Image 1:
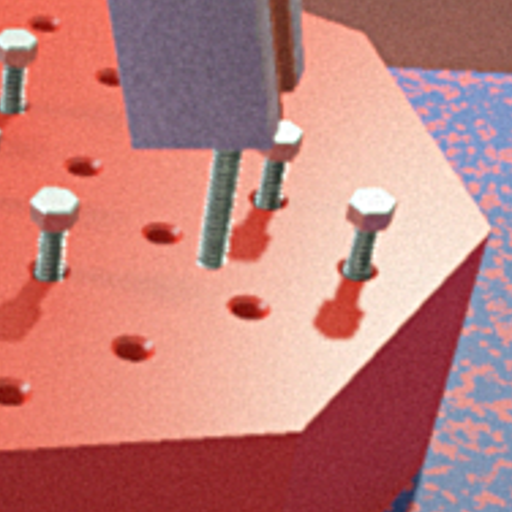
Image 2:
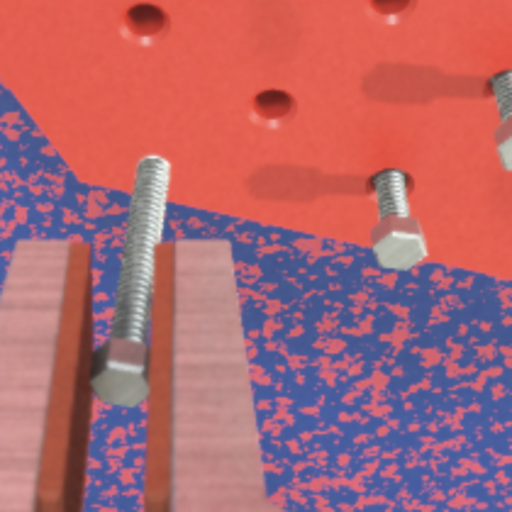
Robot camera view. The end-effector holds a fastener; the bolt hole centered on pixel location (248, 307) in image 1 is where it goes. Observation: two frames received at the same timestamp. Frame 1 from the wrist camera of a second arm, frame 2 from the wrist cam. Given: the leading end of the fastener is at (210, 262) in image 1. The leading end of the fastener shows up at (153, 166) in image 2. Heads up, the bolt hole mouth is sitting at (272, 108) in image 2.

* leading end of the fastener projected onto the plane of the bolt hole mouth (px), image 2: (156, 79)
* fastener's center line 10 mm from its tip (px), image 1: (219, 203)
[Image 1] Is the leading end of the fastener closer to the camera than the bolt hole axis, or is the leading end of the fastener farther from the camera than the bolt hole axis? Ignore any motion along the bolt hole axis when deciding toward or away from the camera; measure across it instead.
closer
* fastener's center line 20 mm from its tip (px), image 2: (135, 291)
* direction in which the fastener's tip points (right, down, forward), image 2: [0.09, -0.62, 0.78]
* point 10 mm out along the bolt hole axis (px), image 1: (259, 251)
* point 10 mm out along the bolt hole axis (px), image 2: (275, 160)
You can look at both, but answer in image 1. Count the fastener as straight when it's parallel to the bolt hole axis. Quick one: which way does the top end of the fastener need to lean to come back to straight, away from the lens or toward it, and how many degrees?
Away from the lens, 5°
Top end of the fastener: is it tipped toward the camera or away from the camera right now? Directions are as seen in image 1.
toward
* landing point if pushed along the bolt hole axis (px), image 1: (194, 357)
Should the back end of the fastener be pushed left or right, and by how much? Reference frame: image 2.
Right, 5°
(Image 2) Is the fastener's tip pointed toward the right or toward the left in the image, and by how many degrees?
Toward the right, 5°
